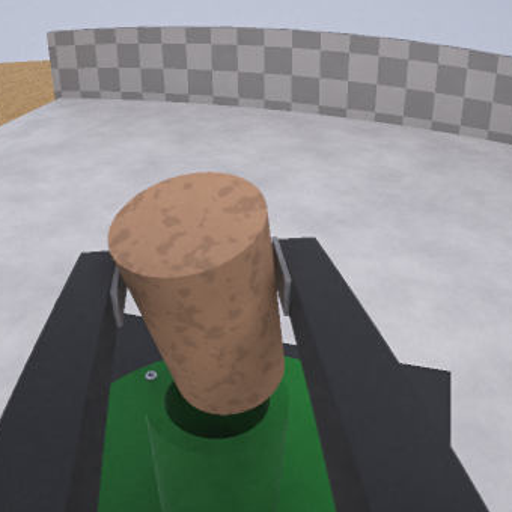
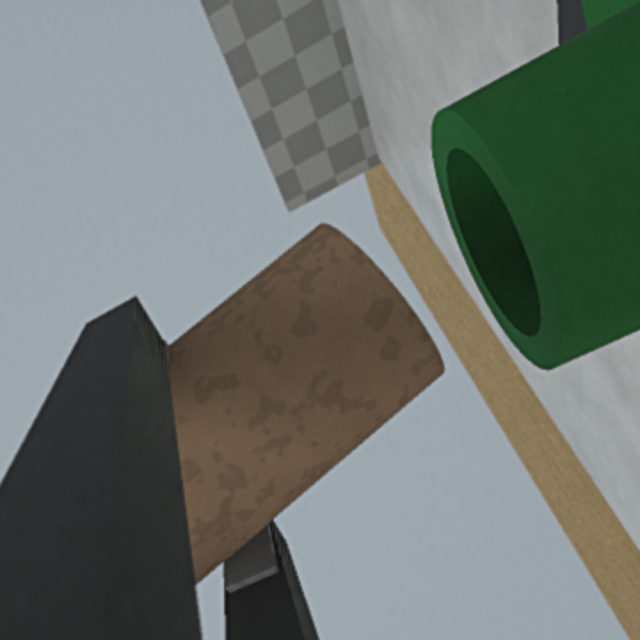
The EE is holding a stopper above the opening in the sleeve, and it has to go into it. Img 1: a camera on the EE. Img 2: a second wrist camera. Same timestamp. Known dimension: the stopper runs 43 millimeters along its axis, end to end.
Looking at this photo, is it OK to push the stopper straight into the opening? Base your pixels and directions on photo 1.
Not yet. Swing the stopper's rear end 10° right and 11° farther from the camera, pivoting on its tip. Move the stopper 3 mm left and 6 mm farther from the camera. Then push it straight in.
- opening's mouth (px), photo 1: (217, 398)
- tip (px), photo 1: (229, 367)
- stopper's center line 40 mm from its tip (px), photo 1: (189, 233)
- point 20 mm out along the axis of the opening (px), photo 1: (215, 338)
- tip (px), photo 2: (380, 300)
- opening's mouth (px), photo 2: (491, 245)
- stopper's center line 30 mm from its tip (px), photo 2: (202, 447)
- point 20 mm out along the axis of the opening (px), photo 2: (351, 314)
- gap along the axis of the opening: 16 mm
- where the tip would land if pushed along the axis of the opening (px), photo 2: (504, 239)
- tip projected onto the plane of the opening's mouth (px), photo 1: (230, 416)
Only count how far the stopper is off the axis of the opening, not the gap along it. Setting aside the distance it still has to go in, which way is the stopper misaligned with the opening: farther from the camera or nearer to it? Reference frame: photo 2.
Nearer
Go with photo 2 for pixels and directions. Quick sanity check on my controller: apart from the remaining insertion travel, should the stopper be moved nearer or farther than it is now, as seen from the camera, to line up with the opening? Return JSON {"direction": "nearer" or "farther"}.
{"direction": "farther"}
